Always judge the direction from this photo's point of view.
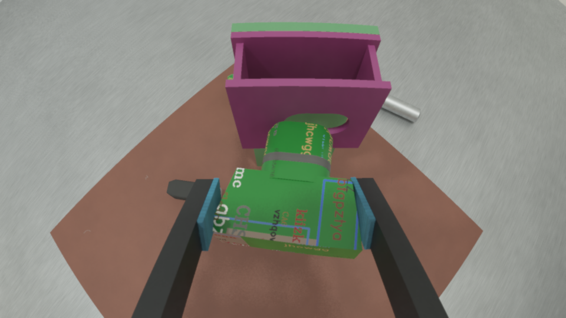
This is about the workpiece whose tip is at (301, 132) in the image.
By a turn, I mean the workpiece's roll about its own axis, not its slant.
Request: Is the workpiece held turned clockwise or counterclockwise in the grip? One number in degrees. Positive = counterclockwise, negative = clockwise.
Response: 5
